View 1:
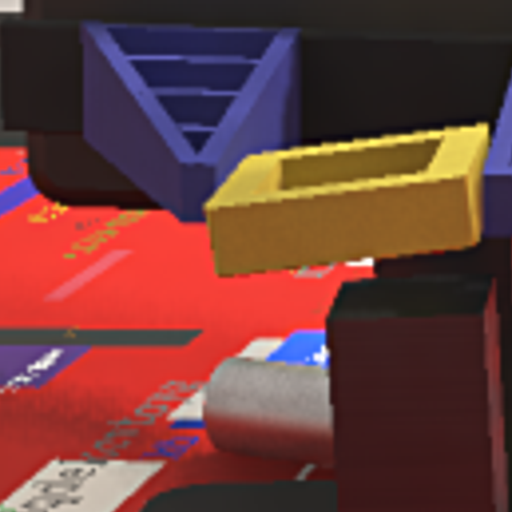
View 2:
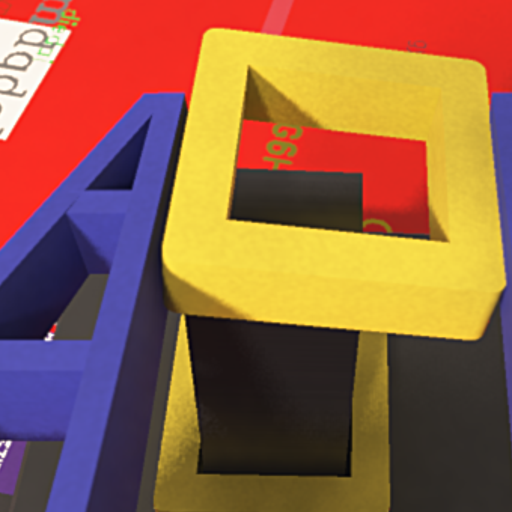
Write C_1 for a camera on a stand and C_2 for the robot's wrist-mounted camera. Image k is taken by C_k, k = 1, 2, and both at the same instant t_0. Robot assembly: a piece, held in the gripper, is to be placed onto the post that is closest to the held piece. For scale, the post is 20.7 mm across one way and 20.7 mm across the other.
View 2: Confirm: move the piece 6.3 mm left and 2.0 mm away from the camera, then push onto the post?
No. Swing the piece's tail end 5.0 deg left, pivoting on its bottom. Then make that move, and push it straight on.
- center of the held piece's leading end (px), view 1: [361, 233]
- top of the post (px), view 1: [411, 296]
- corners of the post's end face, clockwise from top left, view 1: [343, 279], [494, 273], [484, 314], [324, 320]
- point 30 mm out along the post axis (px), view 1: [396, 73]
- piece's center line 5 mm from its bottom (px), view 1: [355, 196]
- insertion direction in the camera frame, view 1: [0.07, 0.96, 0.26]
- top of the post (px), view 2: [278, 232]
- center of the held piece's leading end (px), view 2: [332, 201]
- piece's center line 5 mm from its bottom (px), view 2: [338, 173]
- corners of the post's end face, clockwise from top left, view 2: [202, 166], [362, 172], [362, 305], [182, 300]
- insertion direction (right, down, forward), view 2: [-0.08, 0.68, 0.73]
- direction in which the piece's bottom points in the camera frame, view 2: [-0.16, 0.67, 0.73]
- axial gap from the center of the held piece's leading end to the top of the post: 8.4 mm
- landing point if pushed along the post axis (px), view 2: [329, 246]
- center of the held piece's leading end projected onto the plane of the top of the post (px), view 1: [365, 294]
